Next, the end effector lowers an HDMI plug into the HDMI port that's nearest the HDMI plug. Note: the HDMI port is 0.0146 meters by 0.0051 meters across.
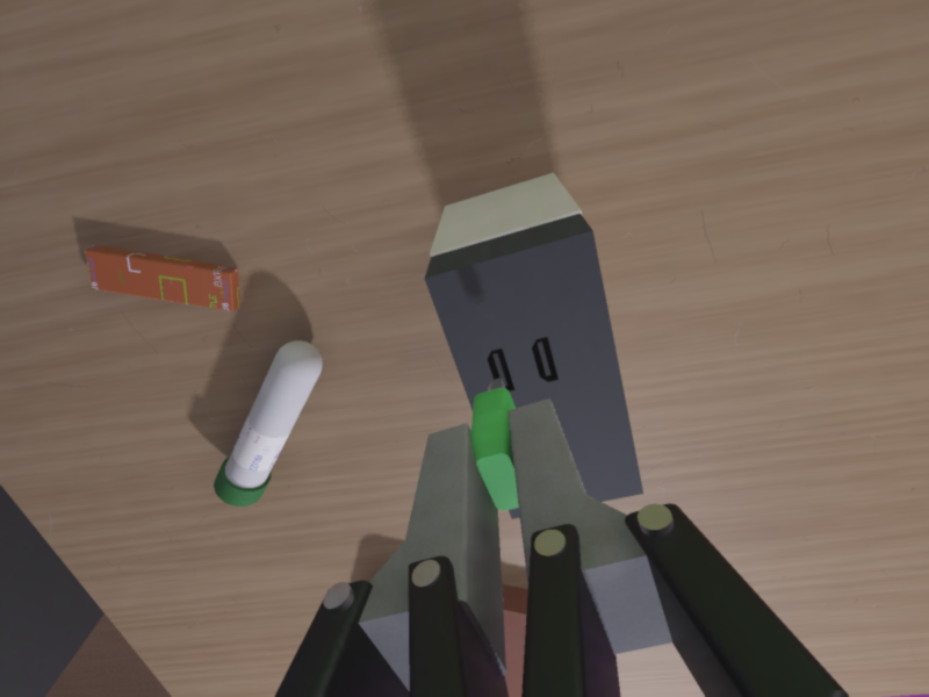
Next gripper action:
Twist the HDMI plug 3 deg clockwise, as seen from its rear end. Then push it straight in.
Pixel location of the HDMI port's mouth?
[500, 371]
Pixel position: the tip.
[501, 400]
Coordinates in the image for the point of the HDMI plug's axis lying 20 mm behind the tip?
[502, 450]
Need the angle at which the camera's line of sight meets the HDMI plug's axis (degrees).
34
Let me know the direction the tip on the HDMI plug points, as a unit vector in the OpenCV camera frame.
[0.06, -0.47, 0.88]
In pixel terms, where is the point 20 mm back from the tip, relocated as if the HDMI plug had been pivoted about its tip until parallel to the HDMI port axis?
[504, 449]
